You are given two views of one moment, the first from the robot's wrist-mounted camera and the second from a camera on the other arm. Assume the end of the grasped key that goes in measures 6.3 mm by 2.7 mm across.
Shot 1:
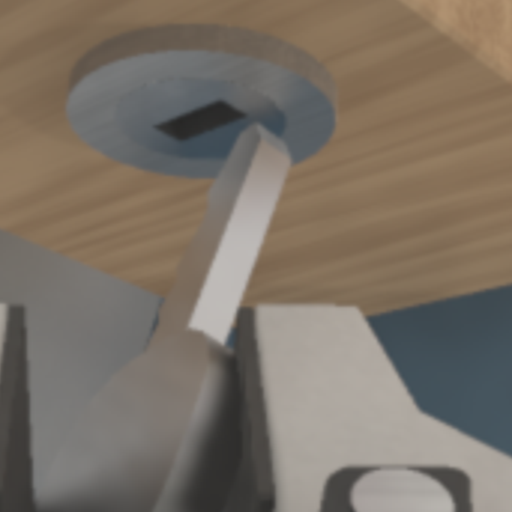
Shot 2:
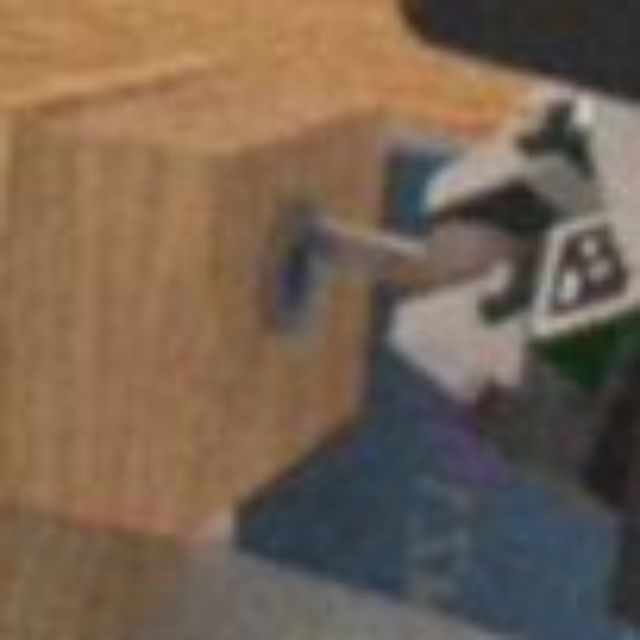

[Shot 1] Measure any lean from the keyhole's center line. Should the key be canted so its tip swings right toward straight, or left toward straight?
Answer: Left

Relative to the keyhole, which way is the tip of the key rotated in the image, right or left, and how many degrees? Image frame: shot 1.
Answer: Right, 14 degrees

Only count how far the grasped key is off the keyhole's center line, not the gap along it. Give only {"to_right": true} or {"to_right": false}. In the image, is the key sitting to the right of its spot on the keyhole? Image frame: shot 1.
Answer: {"to_right": true}

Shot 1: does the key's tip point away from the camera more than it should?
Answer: yes

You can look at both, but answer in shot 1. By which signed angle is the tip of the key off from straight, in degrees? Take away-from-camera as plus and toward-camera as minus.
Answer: +14°

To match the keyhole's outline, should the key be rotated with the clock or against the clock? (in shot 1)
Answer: with

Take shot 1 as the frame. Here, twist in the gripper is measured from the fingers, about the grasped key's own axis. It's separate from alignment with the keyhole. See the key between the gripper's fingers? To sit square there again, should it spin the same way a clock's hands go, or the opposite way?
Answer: It should spin the opposite way to a clock's hands, by 31°.

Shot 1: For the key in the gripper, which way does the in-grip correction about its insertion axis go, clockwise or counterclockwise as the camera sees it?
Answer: counterclockwise
